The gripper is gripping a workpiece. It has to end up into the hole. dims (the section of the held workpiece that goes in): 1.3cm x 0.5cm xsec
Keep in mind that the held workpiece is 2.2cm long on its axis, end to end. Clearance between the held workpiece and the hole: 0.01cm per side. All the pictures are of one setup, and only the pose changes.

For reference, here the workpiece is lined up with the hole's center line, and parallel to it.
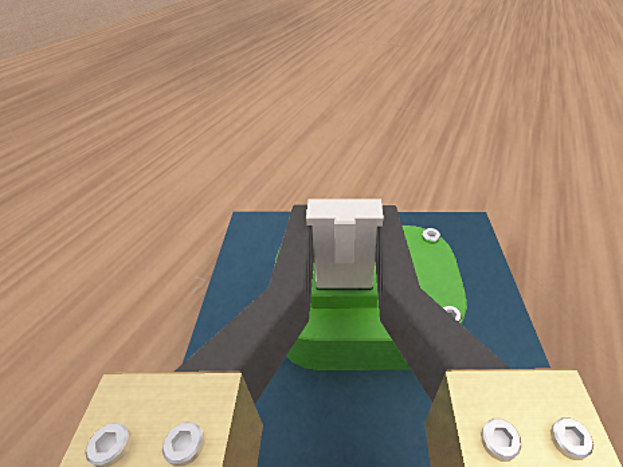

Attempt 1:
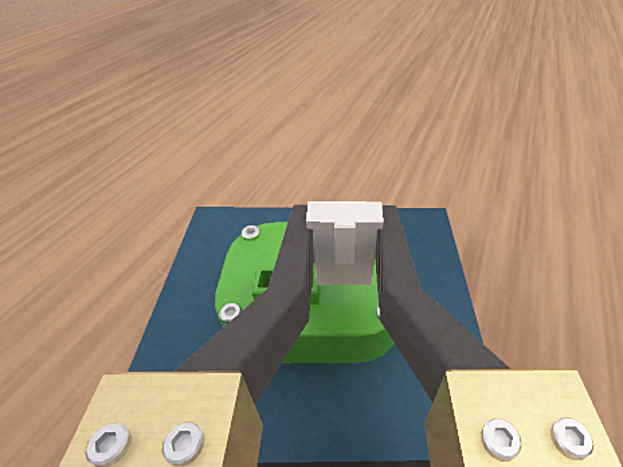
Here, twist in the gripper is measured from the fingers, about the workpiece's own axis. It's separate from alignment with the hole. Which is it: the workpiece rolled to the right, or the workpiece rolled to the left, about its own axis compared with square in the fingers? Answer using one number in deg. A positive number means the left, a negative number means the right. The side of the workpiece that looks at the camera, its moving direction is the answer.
0
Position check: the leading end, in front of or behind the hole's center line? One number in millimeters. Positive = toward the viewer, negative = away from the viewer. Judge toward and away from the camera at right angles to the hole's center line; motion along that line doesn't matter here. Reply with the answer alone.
+3.3
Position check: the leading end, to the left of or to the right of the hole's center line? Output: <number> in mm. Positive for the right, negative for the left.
+13.8

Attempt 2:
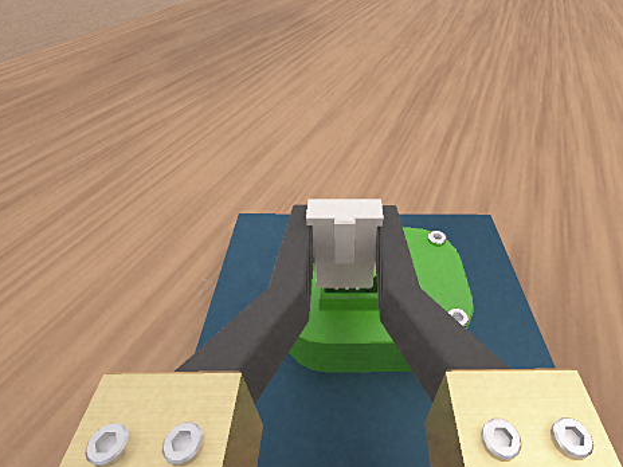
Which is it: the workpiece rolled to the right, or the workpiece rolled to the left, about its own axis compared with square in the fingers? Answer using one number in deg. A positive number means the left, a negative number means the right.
0
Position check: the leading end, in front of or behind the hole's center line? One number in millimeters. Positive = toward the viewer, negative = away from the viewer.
0.0
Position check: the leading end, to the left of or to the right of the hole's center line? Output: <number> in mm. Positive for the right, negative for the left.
-1.8

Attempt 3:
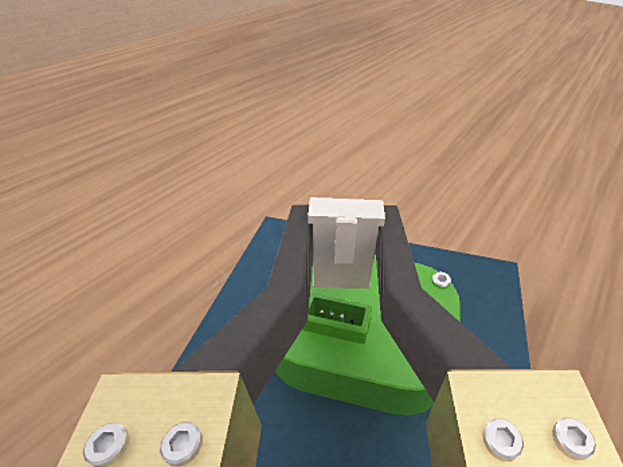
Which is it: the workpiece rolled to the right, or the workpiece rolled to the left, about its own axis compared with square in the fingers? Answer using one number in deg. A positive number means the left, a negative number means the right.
0
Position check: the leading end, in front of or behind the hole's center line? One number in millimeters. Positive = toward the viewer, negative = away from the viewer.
-3.9
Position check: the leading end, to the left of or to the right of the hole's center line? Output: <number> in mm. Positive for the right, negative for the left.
+1.0

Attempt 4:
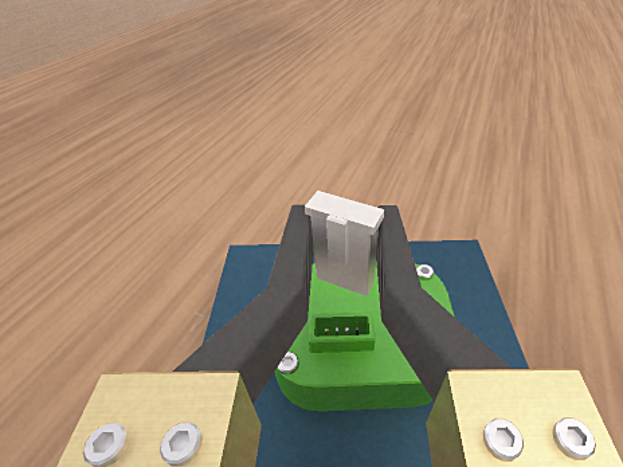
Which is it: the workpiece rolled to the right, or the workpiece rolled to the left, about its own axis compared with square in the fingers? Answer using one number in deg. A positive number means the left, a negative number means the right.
+25
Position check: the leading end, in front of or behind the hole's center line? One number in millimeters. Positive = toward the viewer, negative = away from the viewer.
-5.6
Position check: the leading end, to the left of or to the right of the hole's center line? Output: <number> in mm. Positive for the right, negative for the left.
+0.9

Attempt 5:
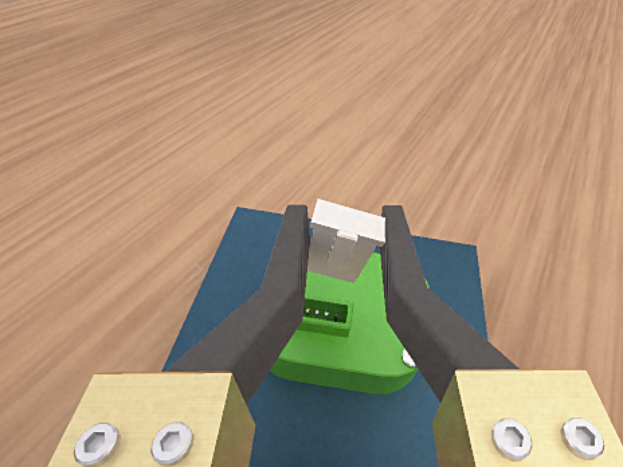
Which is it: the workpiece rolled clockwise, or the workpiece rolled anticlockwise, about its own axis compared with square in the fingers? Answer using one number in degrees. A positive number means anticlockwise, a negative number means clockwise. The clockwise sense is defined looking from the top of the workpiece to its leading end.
-11
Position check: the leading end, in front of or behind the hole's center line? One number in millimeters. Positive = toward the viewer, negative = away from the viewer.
-5.0
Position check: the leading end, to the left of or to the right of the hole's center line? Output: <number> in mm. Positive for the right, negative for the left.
+1.1

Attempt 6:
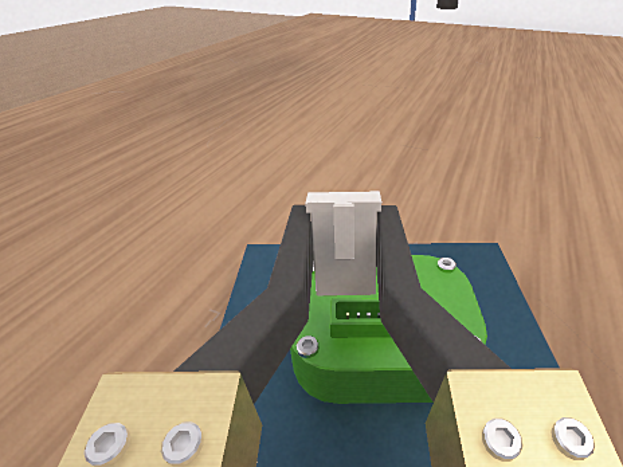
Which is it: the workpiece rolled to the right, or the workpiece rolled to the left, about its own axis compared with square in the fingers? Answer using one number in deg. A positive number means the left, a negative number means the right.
0
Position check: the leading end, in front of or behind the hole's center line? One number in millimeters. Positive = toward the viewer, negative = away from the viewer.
+0.3
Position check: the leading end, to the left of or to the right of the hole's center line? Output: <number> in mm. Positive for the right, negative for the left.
-4.1

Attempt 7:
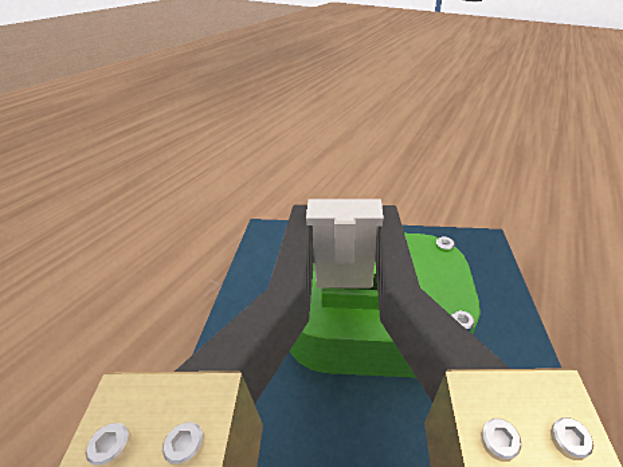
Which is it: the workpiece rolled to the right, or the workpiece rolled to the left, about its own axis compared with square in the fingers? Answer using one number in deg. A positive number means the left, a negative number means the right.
0
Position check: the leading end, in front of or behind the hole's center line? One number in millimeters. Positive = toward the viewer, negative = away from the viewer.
0.0
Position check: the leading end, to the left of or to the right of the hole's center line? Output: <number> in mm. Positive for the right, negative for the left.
-2.7
